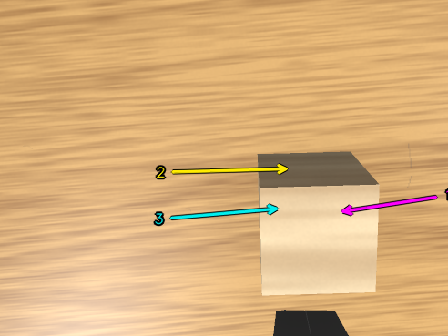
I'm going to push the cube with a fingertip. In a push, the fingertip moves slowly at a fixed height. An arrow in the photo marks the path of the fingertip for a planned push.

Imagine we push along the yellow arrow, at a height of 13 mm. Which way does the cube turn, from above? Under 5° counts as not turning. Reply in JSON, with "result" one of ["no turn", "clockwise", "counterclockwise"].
{"result": "clockwise"}
